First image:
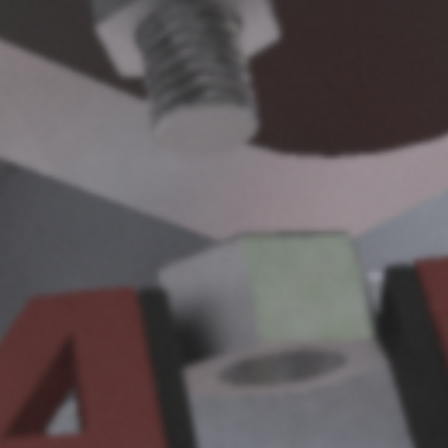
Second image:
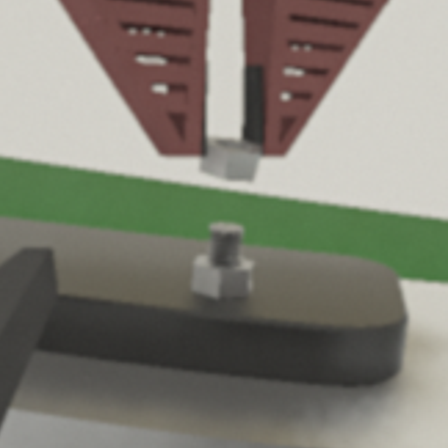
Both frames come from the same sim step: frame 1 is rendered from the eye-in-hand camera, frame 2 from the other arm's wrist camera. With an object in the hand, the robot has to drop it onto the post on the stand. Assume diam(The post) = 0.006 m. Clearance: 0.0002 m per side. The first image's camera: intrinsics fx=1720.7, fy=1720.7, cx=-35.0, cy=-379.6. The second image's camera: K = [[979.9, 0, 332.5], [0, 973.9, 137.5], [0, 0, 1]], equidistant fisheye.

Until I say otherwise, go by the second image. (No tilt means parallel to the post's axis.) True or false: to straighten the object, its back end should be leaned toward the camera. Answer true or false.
false
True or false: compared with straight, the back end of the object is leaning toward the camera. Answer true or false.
true
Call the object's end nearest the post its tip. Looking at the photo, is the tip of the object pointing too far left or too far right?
It's pointing too far left.
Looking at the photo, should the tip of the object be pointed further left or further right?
It should be pointed further right.
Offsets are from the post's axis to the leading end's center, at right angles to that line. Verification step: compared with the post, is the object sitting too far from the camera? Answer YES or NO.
YES
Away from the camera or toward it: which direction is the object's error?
Away from the camera.
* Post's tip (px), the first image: (206,132)
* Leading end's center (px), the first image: (262,261)
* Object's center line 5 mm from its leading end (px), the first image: (282,366)
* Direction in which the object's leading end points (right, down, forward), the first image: [-0.09, -0.79, 0.61]
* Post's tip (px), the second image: (227,226)
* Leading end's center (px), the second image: (227,173)
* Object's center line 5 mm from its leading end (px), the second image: (233,145)
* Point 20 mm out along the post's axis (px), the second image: (237,110)
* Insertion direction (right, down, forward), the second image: [-0.10, 0.99, 0.11]
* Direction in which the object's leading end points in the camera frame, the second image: [-0.21, 0.96, 0.20]
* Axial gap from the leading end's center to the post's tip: 8.8 mm
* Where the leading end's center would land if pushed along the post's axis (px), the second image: (223,222)
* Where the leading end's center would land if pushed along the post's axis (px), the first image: (231,105)
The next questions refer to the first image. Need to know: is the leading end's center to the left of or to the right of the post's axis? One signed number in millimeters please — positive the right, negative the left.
+1.6
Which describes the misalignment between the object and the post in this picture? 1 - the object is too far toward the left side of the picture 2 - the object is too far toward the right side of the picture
2
